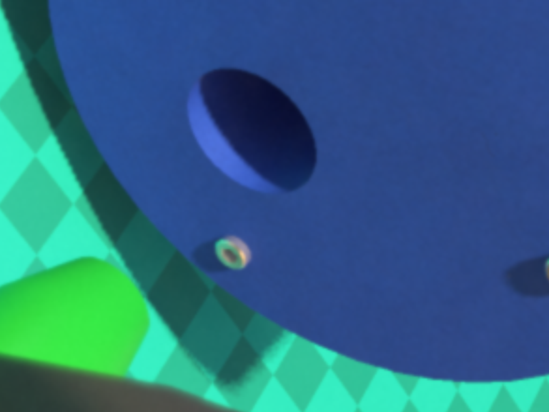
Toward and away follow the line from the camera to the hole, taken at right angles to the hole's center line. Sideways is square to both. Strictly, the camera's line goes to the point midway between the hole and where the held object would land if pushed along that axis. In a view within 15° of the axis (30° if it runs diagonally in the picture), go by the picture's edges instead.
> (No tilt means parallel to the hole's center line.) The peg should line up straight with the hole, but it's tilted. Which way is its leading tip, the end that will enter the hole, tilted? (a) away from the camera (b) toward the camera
a

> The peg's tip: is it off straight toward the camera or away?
Away, by 2°.

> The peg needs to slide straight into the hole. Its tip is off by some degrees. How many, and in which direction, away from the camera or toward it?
2 degrees, away from the camera.

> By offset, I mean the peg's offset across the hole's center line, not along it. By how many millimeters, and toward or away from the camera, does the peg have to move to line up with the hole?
2.7 mm toward the camera.

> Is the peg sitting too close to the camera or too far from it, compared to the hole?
Too far

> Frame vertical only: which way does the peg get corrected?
Toward the top

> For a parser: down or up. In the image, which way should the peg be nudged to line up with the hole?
up

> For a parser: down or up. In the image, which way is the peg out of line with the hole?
down
